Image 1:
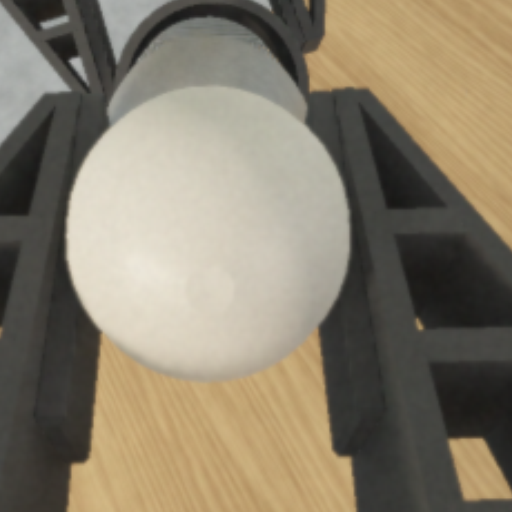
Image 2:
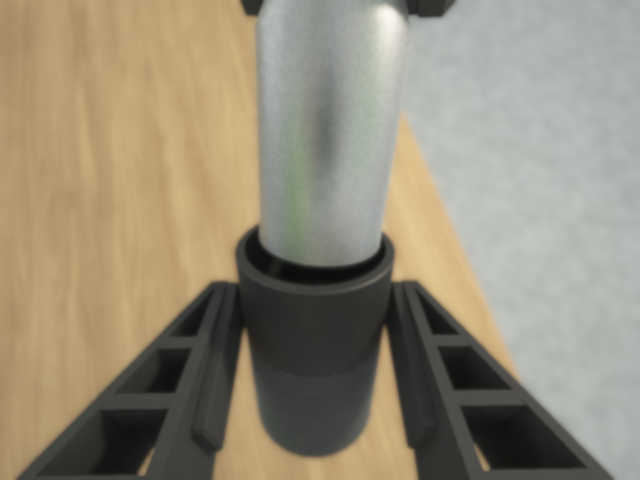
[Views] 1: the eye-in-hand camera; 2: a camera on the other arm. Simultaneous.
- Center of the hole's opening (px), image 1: (212, 89)
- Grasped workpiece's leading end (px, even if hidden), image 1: (207, 89)
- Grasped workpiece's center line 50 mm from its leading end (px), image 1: (208, 186)
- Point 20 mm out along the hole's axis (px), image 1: (218, 103)
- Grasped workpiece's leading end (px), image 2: (319, 238)
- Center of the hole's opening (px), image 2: (315, 242)
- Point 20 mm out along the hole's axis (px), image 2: (315, 143)
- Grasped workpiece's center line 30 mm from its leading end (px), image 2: (331, 72)
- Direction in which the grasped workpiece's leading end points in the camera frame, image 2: [-0.06, 0.90, 0.43]
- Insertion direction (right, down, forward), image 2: [-0.01, 0.87, 0.49]
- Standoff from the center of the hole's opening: 1 mm
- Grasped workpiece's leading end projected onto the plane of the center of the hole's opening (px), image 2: (319, 243)
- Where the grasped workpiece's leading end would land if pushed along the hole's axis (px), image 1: (207, 89)

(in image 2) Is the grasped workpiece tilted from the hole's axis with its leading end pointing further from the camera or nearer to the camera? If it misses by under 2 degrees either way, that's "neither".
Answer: Nearer

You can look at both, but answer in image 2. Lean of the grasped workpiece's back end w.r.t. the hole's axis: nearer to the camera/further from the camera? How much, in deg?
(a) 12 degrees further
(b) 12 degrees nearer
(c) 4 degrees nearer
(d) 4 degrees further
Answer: d

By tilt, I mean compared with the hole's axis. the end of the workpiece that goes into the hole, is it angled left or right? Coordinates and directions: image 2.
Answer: left

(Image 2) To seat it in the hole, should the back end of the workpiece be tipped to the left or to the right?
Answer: left

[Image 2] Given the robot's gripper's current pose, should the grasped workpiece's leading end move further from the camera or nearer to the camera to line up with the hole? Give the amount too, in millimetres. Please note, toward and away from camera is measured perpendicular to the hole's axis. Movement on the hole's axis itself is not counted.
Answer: 0 mm

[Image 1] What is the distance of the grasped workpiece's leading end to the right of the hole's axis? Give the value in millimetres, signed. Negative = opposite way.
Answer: -1
